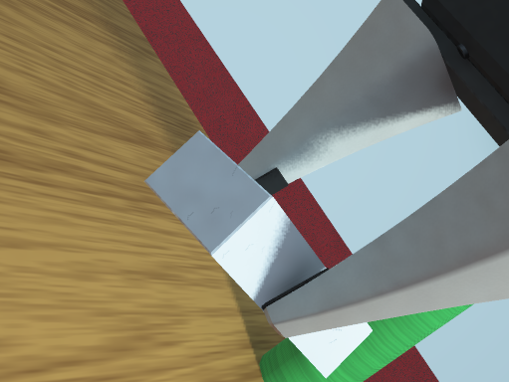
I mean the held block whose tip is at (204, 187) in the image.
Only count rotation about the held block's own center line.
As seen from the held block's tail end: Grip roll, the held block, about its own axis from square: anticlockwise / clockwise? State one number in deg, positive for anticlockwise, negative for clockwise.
-17
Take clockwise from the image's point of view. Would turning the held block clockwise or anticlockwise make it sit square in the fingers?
Clockwise
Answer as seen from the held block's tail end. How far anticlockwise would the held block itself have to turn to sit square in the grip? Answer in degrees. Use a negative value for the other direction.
17
